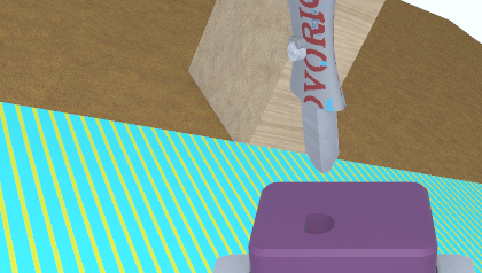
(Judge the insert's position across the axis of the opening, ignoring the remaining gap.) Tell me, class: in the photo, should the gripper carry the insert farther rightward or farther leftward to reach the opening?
It should carry it farther leftward.

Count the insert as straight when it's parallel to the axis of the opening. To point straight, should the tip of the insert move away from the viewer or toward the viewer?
toward

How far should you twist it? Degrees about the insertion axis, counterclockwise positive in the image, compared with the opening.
-36

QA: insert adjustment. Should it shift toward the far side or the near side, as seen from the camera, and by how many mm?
Far side, 0.9 mm

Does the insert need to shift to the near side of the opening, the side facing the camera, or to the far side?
far

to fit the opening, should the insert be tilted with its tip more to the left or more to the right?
left
